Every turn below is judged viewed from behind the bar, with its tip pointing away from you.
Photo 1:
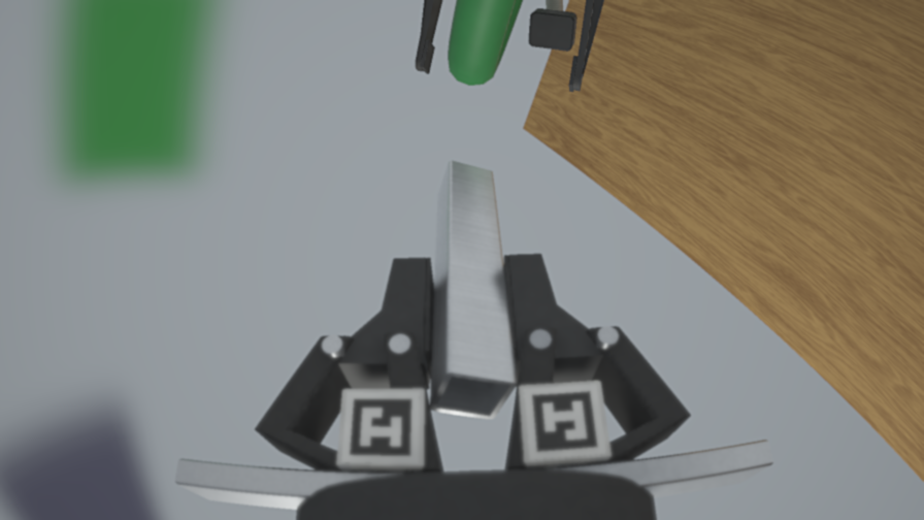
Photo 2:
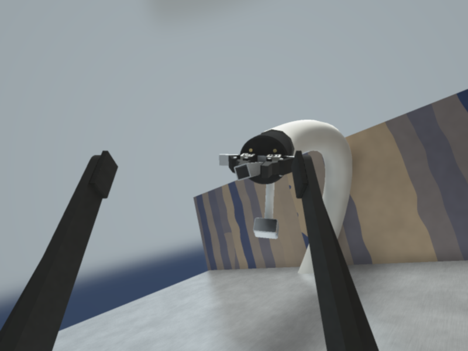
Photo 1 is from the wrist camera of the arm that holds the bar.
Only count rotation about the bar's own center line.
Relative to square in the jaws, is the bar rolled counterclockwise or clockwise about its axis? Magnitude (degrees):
Clockwise, 19°
